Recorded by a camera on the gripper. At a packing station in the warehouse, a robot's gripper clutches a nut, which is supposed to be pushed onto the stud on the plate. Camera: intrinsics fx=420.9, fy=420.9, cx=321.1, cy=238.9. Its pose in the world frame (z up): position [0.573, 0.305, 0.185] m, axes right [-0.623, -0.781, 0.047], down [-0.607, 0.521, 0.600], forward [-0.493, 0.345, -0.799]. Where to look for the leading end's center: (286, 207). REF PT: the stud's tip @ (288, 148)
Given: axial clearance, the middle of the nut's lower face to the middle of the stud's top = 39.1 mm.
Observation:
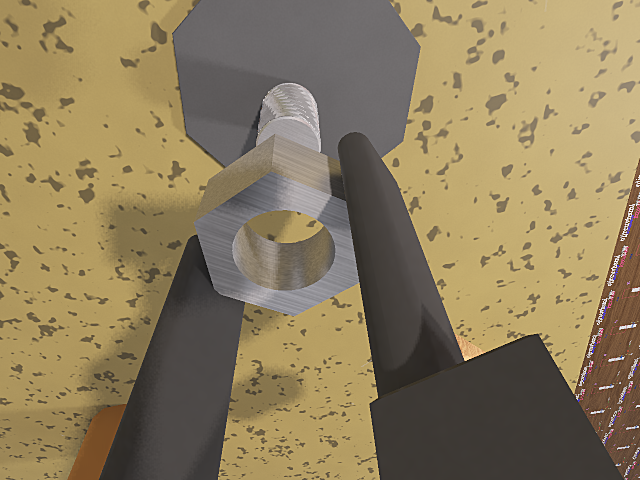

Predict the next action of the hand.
It's lined up and straight, so slide it straight on.
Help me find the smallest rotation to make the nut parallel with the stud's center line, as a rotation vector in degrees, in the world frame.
[0, 0, 0]
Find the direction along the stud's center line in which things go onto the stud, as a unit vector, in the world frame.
[0.00, 0.00, -1.00]
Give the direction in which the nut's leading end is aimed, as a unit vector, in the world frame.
[0.00, 0.00, -1.00]
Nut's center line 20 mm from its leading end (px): (284, 252)
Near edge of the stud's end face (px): (289, 118)
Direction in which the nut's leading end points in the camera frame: [-0.05, -0.60, 0.80]
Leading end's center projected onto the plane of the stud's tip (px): (288, 148)
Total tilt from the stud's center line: 0 degrees
